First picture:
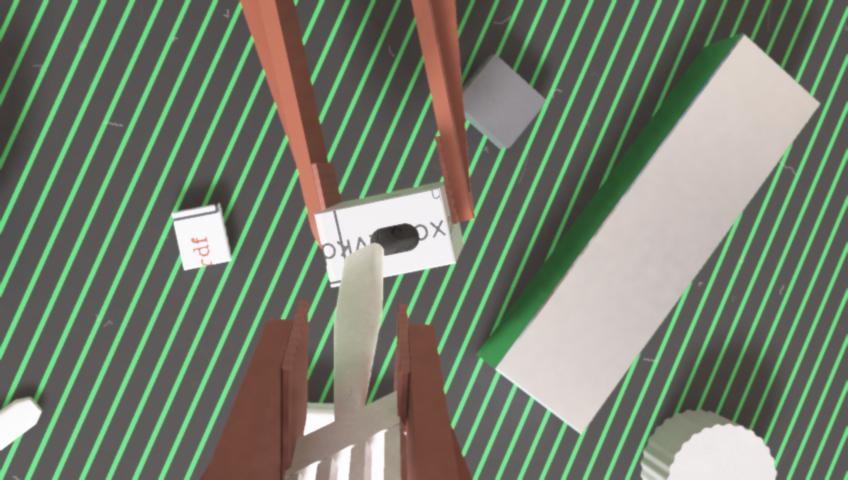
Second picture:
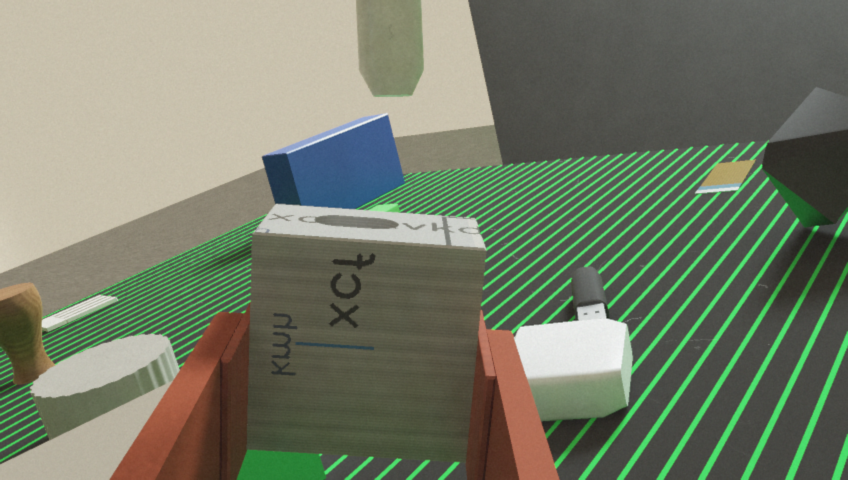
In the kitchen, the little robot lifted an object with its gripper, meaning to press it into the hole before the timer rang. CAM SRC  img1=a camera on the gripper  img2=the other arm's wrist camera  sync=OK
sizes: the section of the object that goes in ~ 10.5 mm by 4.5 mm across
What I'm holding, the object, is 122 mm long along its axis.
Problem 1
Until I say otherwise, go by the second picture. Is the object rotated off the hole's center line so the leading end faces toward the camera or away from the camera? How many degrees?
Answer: Toward, 11 deg
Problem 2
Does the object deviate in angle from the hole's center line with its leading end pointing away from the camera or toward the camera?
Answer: Toward
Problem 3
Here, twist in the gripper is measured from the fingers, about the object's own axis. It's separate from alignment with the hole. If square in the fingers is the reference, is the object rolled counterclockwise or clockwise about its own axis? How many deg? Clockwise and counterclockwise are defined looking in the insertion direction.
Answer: Counterclockwise, 30 deg
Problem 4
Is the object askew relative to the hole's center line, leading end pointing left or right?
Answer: Right
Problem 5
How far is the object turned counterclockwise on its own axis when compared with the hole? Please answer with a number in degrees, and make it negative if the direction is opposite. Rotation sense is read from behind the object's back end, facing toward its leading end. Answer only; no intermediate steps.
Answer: +14
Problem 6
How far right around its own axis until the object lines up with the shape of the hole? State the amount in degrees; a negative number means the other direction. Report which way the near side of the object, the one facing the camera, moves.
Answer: -14
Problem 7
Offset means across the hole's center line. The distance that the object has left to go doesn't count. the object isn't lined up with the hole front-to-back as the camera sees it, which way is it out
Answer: forward, toward the camera
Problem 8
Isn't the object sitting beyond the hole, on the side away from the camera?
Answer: No
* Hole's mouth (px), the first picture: (394, 239)
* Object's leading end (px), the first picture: (364, 252)
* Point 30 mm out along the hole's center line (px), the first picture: (376, 256)
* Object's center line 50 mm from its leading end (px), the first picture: (356, 332)
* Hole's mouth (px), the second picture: (356, 221)
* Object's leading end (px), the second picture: (392, 95)
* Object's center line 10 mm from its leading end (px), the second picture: (390, 31)
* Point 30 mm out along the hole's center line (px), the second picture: (367, 34)
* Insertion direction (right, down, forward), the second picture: [-0.08, 0.97, 0.25]
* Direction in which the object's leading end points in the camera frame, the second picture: [0.04, 1.00, 0.06]
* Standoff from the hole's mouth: 20.9 mm
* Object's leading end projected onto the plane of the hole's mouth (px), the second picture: (384, 224)
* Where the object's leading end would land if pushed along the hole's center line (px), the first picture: (378, 241)
